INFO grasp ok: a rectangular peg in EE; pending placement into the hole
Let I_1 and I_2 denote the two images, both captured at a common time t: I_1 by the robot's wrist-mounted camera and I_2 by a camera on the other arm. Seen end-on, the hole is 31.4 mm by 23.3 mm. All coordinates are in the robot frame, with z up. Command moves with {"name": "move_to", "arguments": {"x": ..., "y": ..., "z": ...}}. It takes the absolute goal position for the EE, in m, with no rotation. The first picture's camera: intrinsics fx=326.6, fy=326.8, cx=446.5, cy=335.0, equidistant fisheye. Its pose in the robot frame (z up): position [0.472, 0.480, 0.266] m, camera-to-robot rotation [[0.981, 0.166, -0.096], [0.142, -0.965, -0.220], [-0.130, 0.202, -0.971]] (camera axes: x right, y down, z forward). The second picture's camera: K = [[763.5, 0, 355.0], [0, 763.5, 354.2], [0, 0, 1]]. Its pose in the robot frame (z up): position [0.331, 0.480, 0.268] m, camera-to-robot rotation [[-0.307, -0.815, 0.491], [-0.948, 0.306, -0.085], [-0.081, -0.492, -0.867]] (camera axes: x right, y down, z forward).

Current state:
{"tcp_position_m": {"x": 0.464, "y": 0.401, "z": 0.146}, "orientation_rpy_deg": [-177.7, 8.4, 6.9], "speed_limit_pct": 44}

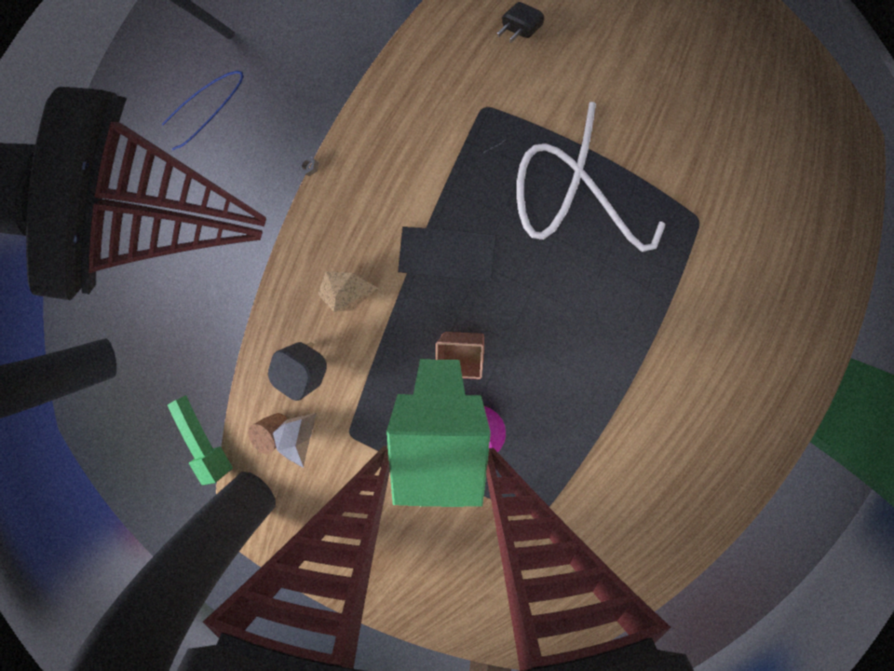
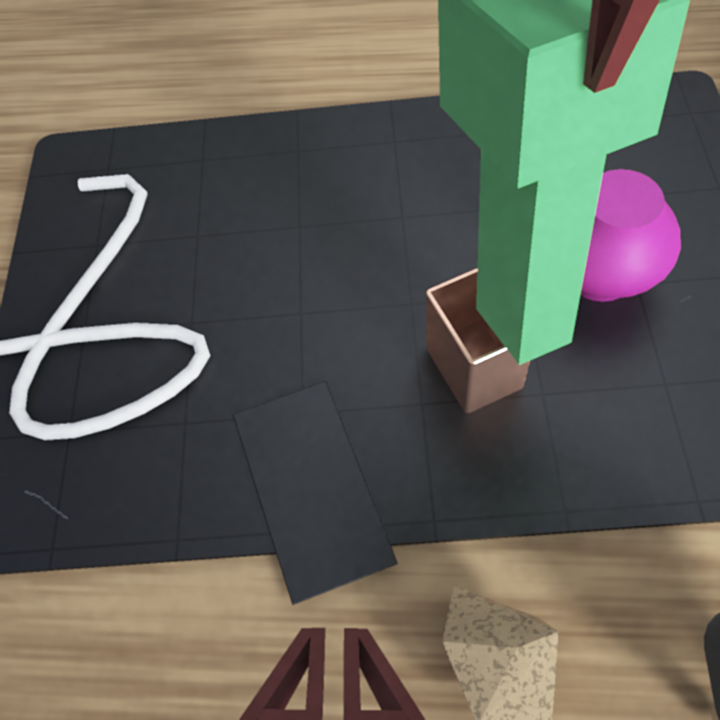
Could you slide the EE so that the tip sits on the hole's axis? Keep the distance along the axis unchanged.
{"name": "move_to", "arguments": {"x": 0.476, "y": 0.411, "z": 0.146}}

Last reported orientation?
[-177.7, 8.4, 6.9]
